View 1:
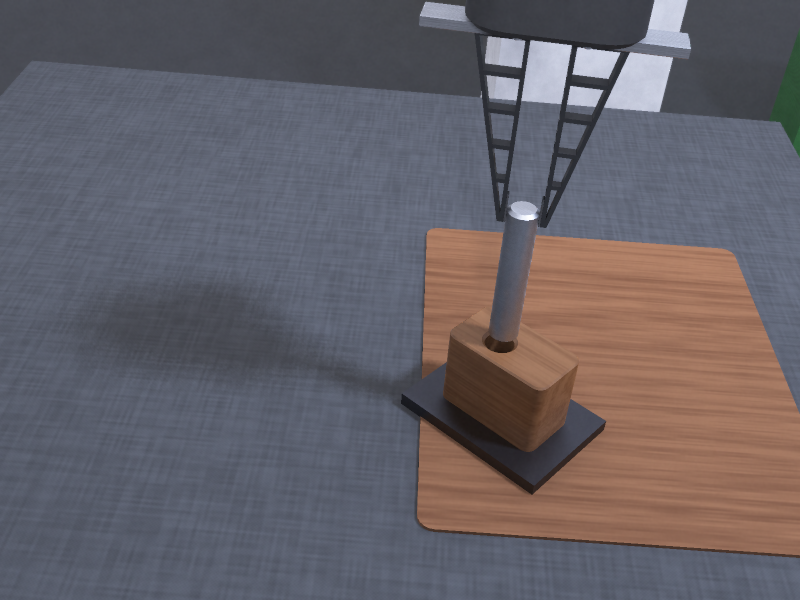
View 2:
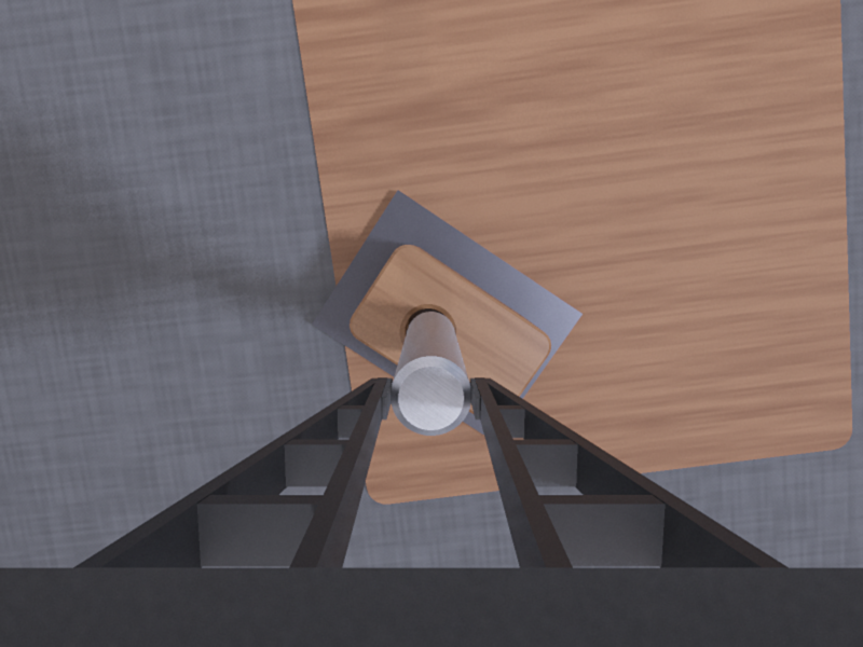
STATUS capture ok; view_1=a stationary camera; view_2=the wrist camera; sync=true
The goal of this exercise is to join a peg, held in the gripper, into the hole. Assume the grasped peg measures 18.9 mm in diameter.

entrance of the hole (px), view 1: x=499, y=341
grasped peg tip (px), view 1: x=503, y=334
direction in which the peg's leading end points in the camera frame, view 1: [-0.06, 0.78, 0.62]
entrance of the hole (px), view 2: x=428, y=332
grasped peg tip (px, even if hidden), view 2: x=431, y=334
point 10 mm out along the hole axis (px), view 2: x=427, y=336
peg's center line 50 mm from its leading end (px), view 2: x=431, y=359
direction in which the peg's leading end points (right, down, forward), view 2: [0.00, -0.13, 0.99]
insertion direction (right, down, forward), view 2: [0.00, -0.13, 0.99]
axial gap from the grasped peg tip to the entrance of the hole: 6.0 mm
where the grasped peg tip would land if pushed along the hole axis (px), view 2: x=431, y=332
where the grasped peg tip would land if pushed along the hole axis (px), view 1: x=501, y=341
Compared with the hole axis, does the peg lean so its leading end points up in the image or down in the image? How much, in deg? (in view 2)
0°
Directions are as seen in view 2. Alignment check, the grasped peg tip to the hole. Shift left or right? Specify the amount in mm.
left, 1.2 mm
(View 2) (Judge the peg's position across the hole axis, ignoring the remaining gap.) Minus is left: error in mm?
1.2 mm
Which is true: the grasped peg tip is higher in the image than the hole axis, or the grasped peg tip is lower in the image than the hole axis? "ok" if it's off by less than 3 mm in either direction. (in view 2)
ok
